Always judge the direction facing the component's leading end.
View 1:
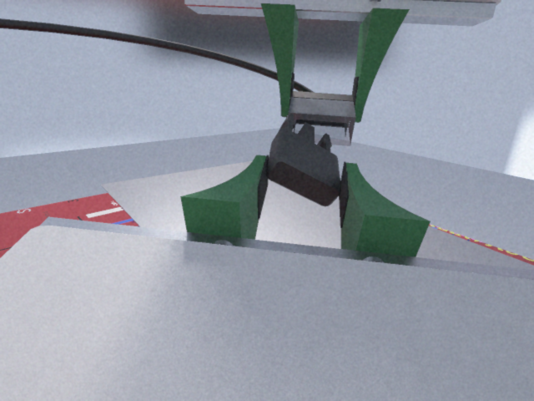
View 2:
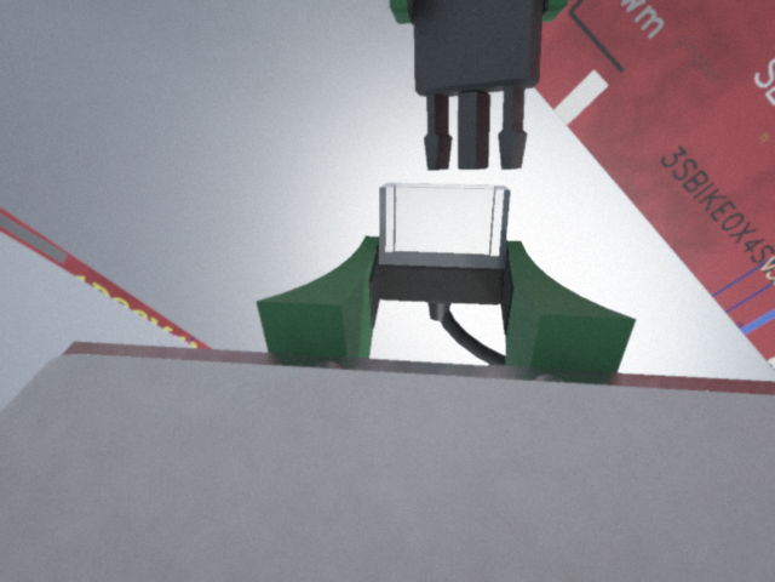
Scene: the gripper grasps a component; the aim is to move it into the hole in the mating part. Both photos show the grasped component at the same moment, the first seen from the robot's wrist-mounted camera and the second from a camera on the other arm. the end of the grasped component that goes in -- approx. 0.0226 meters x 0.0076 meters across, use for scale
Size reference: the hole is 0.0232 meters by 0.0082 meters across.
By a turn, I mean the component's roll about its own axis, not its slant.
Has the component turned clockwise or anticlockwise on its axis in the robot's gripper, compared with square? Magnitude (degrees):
28 deg anticlockwise
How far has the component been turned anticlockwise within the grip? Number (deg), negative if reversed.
28
